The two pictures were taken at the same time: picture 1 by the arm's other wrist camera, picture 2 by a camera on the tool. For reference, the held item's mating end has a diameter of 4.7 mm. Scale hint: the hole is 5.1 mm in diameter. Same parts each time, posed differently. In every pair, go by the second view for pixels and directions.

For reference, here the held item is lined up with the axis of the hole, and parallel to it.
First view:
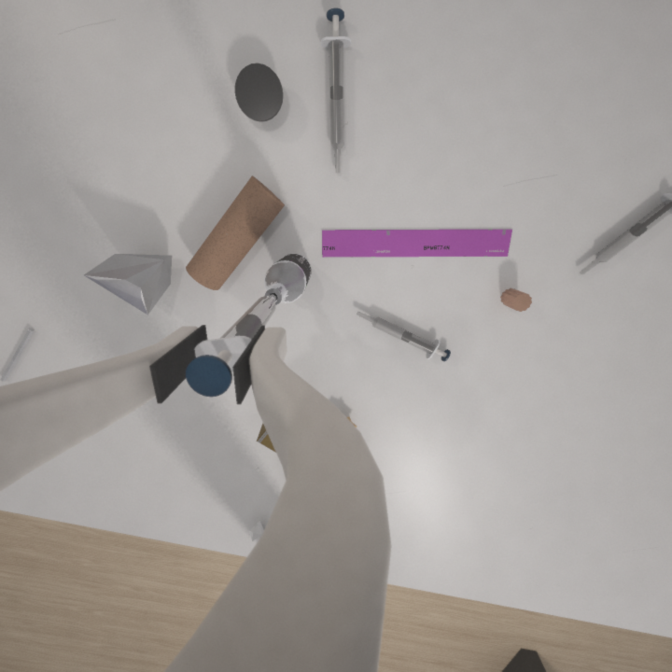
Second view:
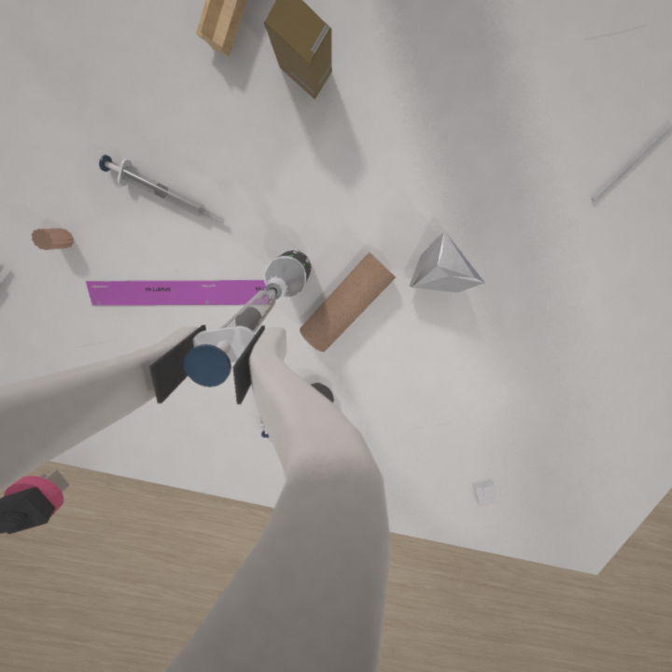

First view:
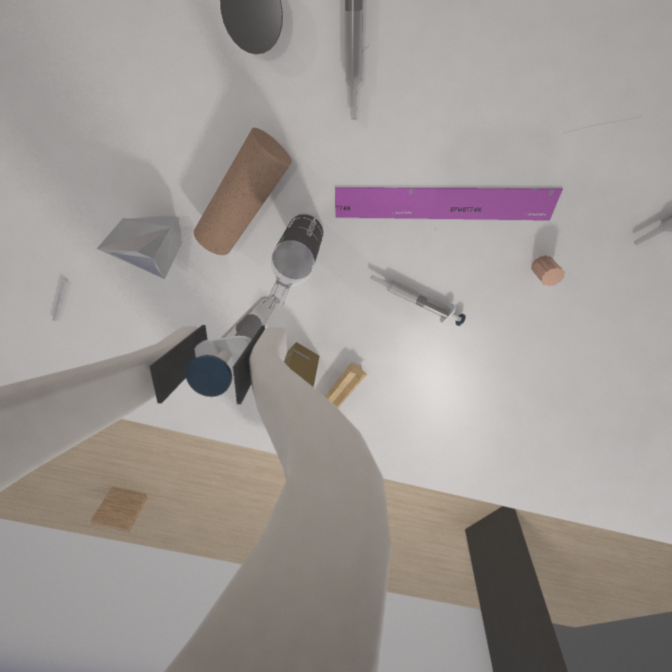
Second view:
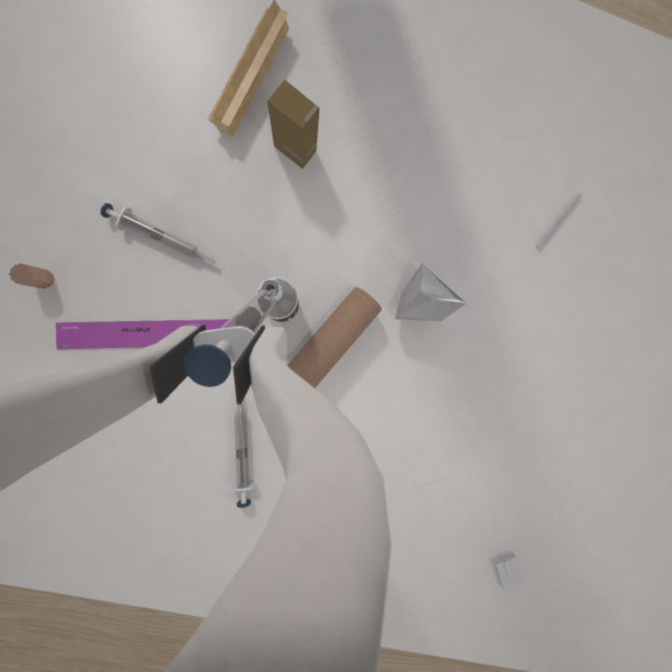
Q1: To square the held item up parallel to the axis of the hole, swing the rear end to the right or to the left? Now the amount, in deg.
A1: Right, 5°
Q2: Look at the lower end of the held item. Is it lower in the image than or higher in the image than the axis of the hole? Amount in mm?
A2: Lower, 2 mm
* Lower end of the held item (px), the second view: (272, 292)

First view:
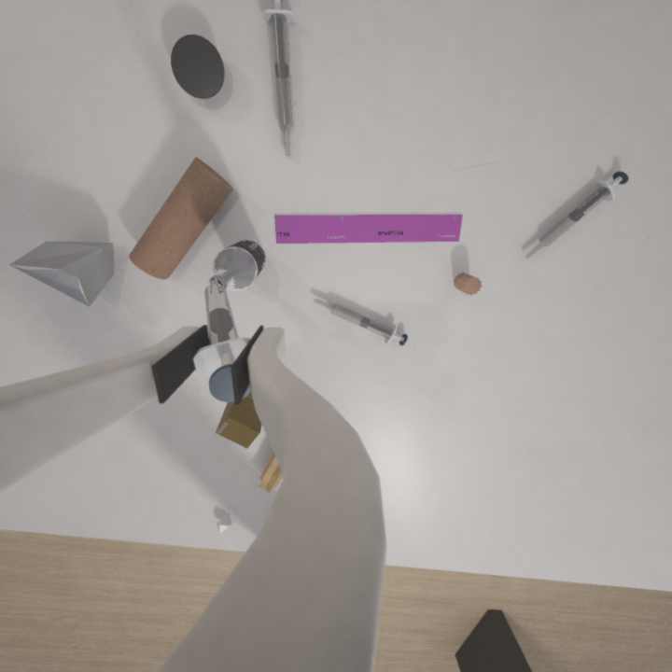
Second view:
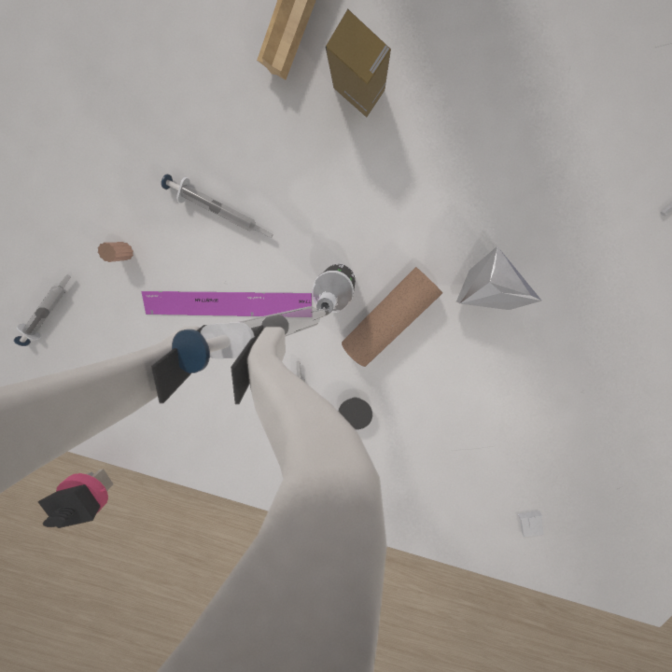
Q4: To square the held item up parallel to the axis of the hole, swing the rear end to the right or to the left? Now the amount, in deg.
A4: Right, 17°
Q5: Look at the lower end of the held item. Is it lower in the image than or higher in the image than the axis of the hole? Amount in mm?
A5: Lower, 2 mm
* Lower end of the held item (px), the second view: (325, 312)

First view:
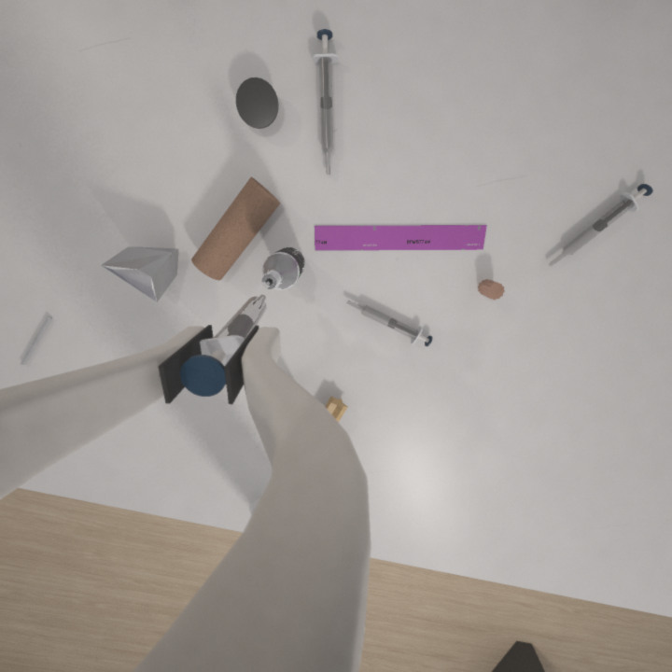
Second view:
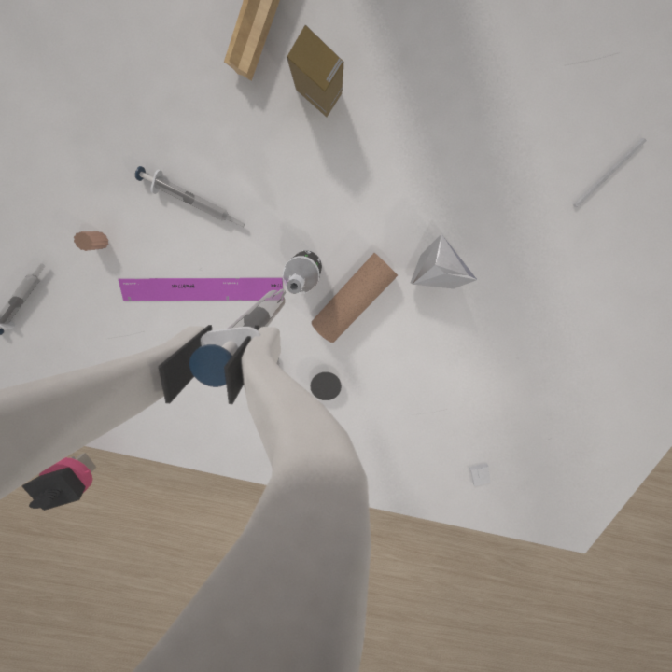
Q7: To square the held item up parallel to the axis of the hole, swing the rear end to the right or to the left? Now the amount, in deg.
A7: Right, 3°
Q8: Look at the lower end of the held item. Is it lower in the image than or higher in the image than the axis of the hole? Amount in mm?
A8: Higher, 3 mm
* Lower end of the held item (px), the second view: (282, 292)

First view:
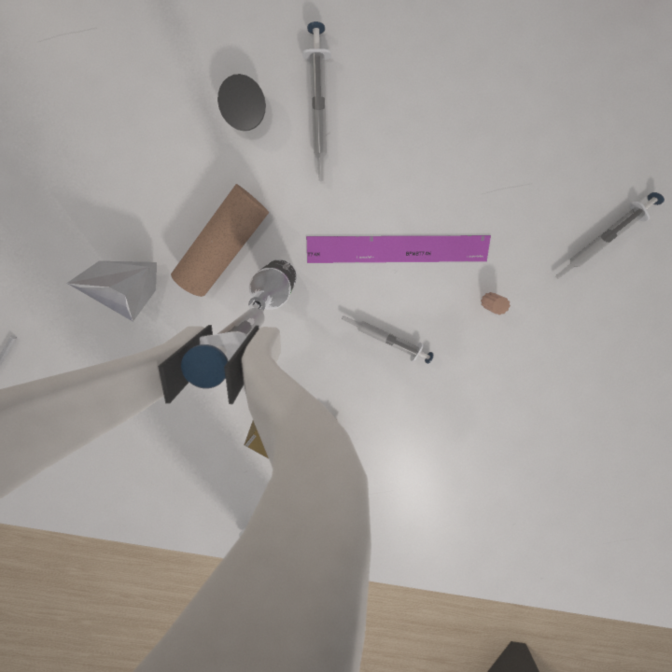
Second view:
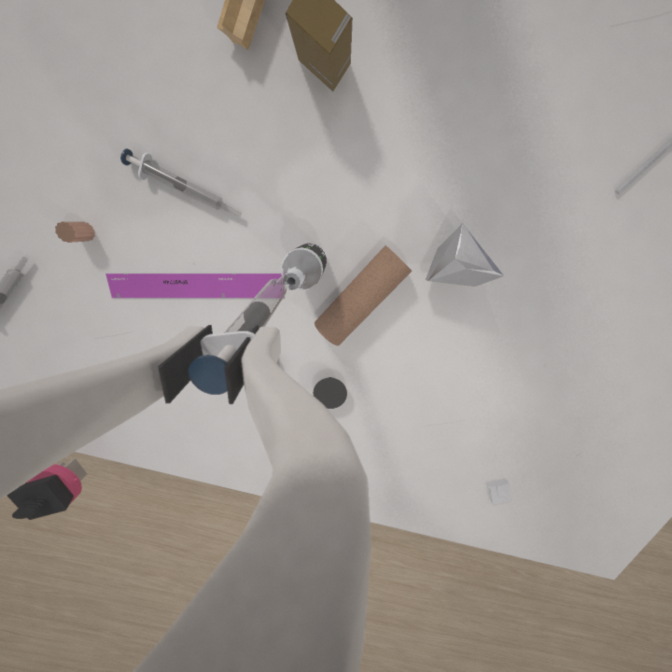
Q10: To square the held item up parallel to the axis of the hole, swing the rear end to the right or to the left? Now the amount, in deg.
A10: Right, 2°
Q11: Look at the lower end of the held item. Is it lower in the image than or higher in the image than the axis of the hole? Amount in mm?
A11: Higher, 3 mm
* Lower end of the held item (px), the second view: (284, 278)
